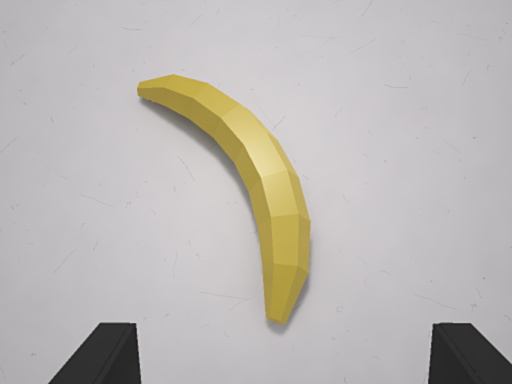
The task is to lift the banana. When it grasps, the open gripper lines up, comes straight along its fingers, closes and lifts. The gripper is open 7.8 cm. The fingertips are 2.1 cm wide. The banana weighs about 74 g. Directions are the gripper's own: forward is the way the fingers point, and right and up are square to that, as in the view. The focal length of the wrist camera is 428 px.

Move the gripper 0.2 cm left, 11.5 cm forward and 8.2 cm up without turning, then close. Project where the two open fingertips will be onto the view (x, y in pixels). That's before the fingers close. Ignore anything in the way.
(192, 68) and (352, 65)

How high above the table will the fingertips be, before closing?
6.2 cm

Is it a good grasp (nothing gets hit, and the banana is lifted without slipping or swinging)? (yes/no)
no

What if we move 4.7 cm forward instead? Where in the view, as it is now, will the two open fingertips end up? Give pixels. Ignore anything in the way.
(176, 283) and (383, 283)

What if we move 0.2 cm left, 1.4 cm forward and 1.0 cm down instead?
(147, 358) and (402, 359)

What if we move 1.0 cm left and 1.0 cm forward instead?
(114, 337) and (381, 338)
